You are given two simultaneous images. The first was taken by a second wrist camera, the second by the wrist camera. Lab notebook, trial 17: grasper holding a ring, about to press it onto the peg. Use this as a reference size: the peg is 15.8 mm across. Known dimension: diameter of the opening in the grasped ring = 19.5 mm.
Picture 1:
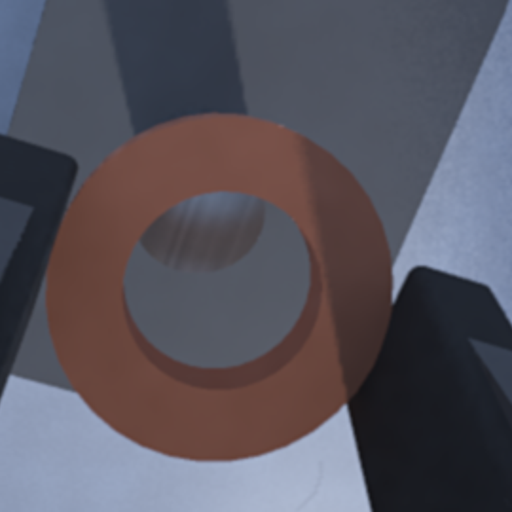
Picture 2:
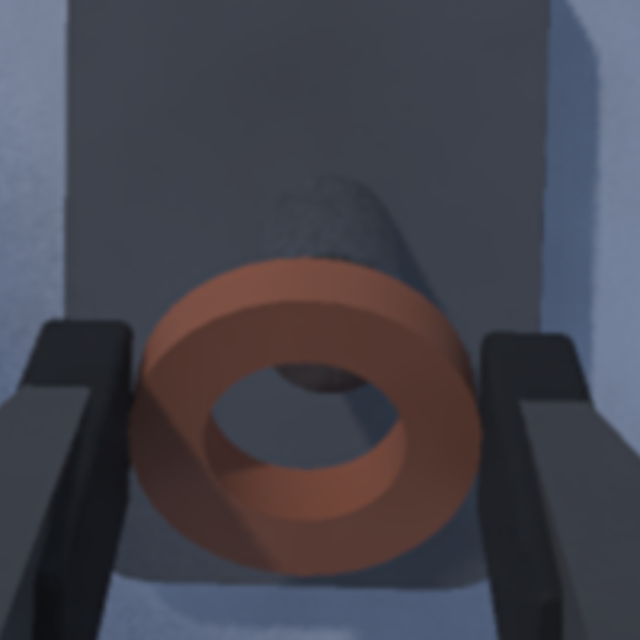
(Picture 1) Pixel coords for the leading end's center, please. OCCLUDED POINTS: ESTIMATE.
(218, 276)

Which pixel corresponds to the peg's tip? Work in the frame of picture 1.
(198, 213)

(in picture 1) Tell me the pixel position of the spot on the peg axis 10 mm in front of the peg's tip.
(199, 251)

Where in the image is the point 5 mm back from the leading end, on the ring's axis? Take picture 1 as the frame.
(223, 290)

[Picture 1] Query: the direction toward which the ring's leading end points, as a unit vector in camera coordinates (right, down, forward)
[-0.11, -0.05, 0.99]

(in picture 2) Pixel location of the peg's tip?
(329, 324)

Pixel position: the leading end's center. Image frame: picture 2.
(305, 394)

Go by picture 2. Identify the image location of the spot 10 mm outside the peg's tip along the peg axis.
(328, 383)

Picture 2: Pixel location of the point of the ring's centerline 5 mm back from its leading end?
(304, 439)

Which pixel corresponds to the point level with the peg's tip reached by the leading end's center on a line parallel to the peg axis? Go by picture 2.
(308, 317)

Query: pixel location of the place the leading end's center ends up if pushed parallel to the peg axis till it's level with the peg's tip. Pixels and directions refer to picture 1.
(214, 223)

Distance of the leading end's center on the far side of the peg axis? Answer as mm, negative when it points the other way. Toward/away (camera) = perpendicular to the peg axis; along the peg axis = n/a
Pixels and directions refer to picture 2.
-0.7

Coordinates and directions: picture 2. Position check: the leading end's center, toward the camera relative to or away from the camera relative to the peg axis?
toward

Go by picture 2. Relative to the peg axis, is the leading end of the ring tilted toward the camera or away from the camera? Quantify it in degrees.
toward, 13 degrees

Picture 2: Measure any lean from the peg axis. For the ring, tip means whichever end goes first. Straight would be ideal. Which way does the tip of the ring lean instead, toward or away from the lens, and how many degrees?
Toward the lens, 13°

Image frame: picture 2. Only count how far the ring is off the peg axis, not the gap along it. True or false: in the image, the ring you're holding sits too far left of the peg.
True

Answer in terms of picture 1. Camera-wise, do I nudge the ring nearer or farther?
nearer
